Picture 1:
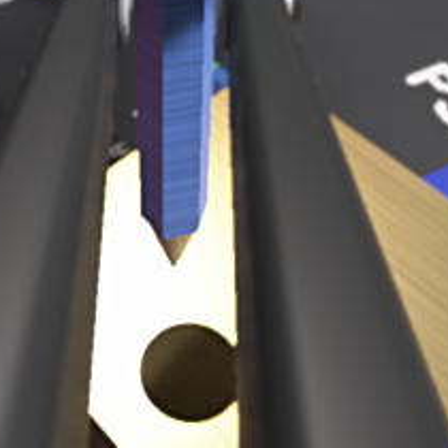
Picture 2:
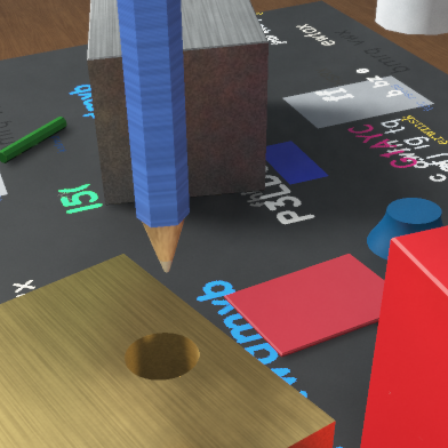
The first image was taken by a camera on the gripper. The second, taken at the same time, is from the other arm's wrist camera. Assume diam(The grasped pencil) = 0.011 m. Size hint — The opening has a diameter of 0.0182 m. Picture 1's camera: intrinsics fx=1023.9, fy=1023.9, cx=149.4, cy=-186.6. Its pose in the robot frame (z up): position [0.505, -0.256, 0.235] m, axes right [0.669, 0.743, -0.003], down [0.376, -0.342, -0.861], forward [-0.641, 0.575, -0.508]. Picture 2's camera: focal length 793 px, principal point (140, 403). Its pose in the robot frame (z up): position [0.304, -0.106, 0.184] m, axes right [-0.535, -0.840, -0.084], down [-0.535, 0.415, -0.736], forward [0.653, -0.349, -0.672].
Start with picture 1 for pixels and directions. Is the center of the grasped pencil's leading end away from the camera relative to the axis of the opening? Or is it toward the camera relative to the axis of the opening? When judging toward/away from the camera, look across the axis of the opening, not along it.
away
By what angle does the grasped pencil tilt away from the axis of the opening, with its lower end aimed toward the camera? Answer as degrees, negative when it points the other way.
-0.4
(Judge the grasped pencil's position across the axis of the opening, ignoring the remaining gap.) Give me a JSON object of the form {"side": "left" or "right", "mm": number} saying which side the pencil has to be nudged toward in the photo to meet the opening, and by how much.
{"side": "right", "mm": 3.2}
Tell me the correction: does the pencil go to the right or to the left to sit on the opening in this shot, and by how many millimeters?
To the right, 3.2 millimeters
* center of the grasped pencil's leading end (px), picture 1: (173, 265)
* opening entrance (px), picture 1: (190, 370)
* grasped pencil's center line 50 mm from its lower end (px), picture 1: (174, 32)
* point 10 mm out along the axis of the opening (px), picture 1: (191, 335)
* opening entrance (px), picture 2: (161, 355)
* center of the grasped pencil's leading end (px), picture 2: (166, 271)
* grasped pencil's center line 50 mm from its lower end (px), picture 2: (150, 28)
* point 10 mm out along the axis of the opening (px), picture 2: (158, 322)
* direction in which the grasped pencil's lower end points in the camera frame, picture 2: [0.08, 0.74, 0.67]
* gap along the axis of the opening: 25.5 mm
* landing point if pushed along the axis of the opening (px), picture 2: (173, 361)
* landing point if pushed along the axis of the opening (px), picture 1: (172, 359)
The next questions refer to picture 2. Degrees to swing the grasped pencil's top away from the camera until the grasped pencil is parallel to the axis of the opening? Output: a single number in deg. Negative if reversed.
-0.3
